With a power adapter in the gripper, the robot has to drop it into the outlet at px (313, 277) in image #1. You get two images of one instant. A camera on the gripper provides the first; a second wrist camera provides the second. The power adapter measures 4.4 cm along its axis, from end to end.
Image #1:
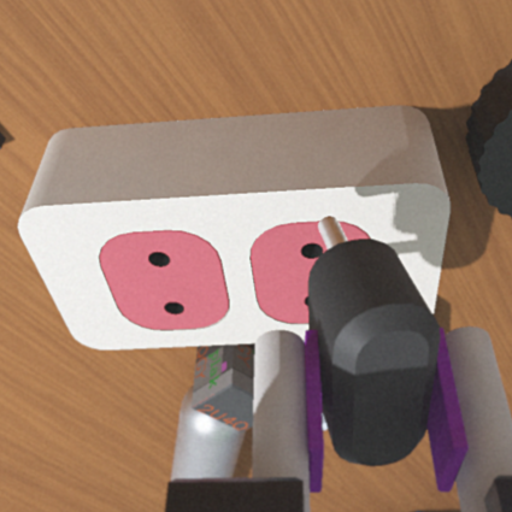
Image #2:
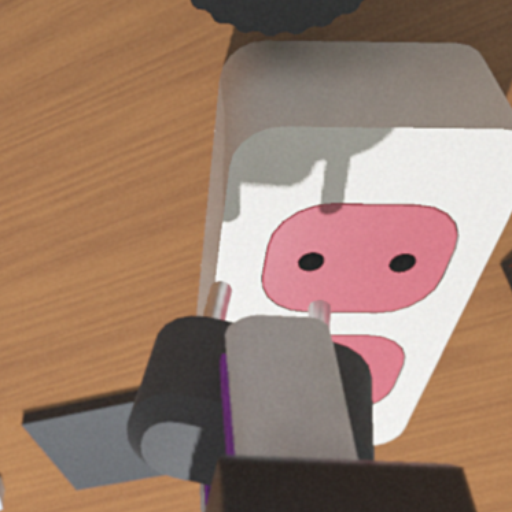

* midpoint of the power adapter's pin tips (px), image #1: (327, 261)
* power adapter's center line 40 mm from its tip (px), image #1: (381, 387)
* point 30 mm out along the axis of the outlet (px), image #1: (318, 374)
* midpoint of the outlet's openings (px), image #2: (356, 262)
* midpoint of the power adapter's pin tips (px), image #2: (270, 298)
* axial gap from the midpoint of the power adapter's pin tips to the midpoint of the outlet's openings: 13.9 mm
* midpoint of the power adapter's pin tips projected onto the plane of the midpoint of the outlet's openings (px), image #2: (263, 249)
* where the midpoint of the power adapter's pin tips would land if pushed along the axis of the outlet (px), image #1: (324, 218)
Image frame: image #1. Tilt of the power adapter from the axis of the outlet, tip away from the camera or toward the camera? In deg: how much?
away, 12°
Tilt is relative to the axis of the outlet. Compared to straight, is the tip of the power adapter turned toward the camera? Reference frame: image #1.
No
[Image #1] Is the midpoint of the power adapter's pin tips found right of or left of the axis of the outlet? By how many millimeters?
right, 3.6 mm
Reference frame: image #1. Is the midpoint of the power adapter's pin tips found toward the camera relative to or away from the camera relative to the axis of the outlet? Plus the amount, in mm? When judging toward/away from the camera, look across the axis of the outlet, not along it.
toward, 19.9 mm
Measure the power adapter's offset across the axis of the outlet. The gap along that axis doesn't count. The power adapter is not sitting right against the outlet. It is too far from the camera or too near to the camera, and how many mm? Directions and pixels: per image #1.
Too near to the camera, by 19.9 mm.
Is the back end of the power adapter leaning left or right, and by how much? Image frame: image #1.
Right, 11°
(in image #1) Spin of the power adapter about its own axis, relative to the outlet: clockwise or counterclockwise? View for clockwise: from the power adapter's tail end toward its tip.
clockwise
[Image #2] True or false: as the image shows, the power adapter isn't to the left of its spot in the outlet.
False
